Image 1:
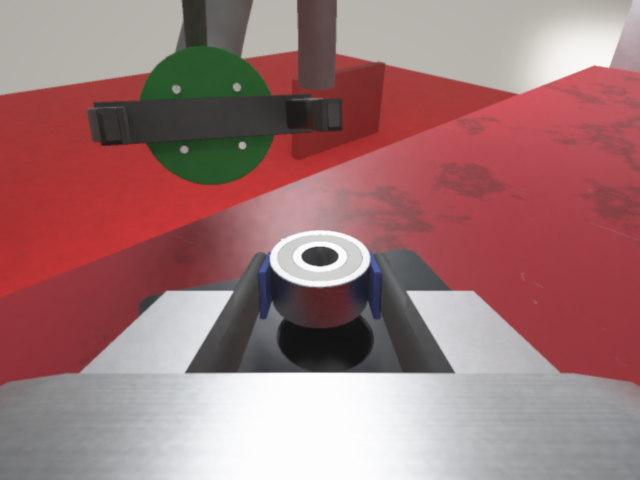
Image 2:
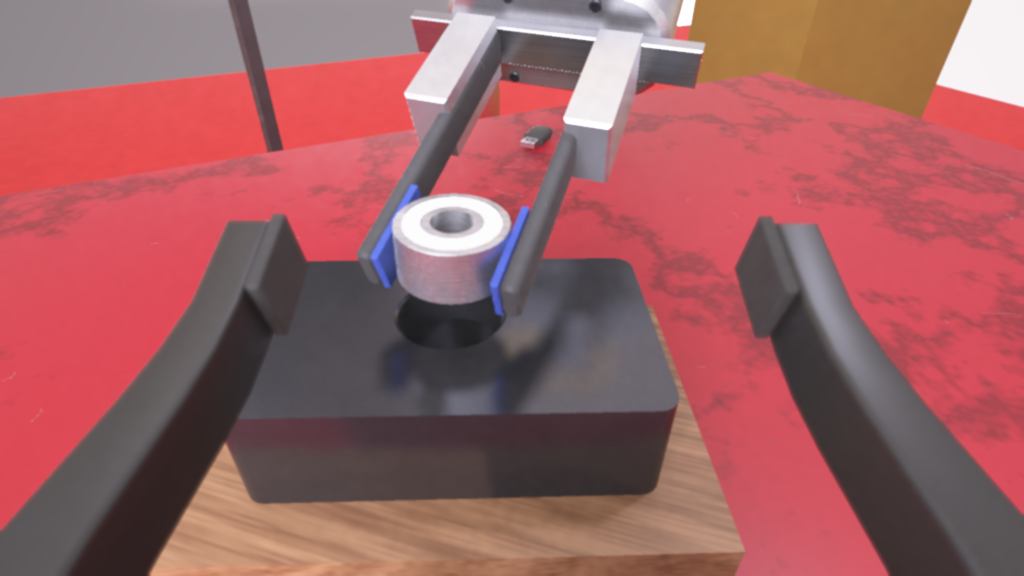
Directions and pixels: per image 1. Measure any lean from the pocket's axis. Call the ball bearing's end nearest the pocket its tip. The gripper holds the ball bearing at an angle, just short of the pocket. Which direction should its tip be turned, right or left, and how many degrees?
Left, 2 degrees
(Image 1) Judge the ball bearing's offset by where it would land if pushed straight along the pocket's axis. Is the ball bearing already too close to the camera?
No
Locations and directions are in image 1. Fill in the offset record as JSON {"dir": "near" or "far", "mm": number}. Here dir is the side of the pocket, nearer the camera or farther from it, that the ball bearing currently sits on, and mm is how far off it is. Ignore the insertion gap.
{"dir": "far", "mm": 1.0}
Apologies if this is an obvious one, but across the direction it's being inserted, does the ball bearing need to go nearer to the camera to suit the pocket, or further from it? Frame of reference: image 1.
nearer
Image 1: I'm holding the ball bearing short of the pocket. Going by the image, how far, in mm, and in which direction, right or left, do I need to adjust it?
2.7 mm, right
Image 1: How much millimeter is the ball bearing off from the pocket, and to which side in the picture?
2.7 mm to the left
